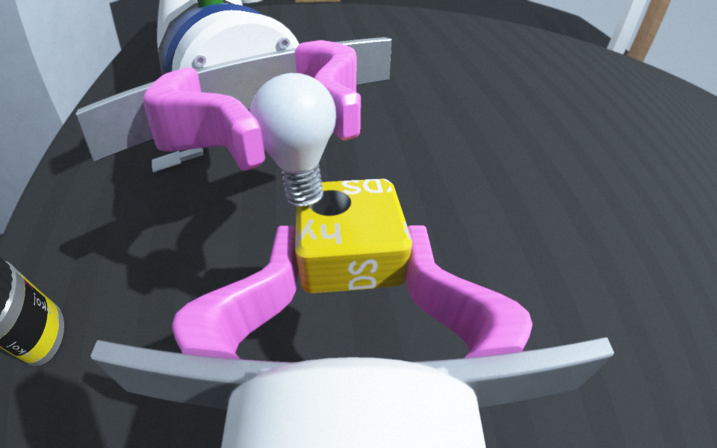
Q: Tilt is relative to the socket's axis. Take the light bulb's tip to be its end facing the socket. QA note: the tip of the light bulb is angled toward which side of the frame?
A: Right

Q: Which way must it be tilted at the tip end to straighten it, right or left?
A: left

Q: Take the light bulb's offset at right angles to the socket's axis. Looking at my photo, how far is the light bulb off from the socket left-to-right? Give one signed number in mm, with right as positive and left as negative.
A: -7.9 mm

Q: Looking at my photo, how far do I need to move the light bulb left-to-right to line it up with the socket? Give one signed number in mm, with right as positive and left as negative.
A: +7.9 mm

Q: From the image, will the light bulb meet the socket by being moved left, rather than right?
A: No

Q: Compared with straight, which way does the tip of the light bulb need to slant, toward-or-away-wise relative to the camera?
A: Away from the camera

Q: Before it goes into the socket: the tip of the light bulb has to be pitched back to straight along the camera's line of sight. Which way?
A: Away from the lens

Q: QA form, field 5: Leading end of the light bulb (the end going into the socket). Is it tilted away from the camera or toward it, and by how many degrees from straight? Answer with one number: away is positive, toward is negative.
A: -8°
